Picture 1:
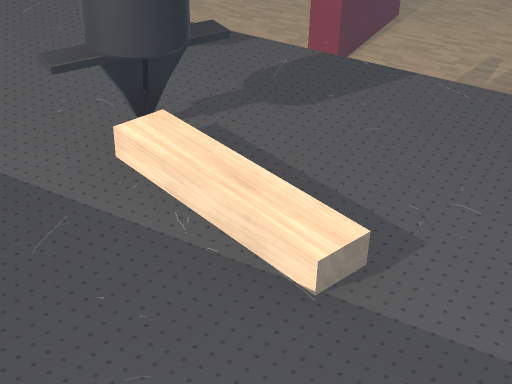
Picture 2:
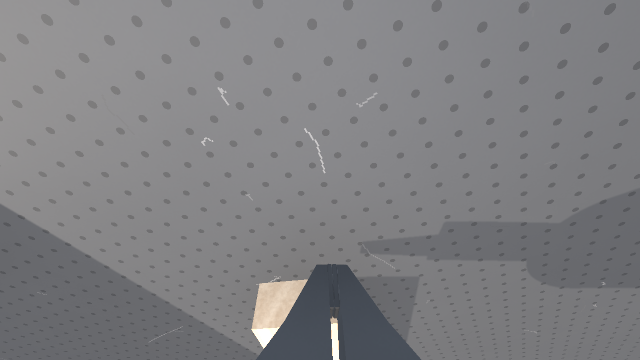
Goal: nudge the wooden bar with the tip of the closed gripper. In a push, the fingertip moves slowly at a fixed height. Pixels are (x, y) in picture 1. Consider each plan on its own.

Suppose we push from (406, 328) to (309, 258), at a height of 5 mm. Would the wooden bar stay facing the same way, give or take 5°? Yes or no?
Yes

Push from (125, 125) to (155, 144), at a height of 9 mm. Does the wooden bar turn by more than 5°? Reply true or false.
false

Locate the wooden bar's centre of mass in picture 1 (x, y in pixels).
(228, 189)

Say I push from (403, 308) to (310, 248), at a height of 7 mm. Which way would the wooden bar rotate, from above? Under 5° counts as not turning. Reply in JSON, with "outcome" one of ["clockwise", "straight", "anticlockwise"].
{"outcome": "straight"}

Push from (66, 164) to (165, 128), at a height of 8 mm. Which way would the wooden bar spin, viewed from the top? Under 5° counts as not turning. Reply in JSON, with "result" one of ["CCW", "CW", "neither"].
{"result": "CW"}

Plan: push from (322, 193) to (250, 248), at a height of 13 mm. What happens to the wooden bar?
It slides, and turns clockwise by about 30° (seen from above).

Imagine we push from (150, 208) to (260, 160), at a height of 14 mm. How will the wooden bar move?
It slides, and turns clockwise by about 35° (seen from above).

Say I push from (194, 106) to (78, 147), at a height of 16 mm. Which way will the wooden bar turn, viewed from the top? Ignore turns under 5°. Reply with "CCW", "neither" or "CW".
CCW

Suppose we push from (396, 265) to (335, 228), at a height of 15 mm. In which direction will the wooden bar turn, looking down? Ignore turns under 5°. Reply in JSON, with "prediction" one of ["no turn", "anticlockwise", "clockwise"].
{"prediction": "no turn"}

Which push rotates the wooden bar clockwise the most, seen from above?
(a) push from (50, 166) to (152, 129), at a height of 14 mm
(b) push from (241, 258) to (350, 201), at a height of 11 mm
(a)

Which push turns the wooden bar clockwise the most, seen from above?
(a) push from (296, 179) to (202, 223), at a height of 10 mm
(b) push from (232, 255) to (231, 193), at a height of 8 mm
(a)
